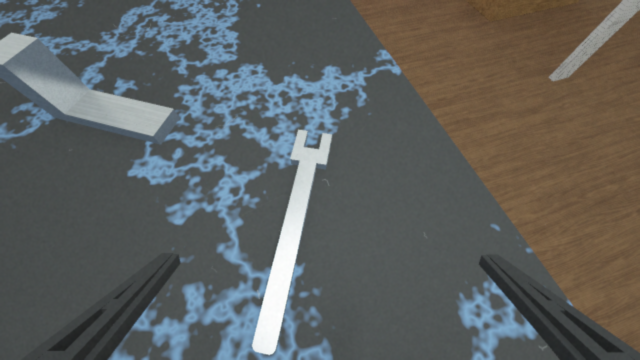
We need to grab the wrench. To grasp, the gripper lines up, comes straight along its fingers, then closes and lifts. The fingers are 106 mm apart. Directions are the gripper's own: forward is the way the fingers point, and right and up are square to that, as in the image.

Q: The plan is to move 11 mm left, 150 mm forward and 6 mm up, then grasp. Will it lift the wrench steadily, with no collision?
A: No

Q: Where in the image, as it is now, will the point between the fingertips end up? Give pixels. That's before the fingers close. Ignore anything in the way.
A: (311, 143)

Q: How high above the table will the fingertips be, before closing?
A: 9 mm
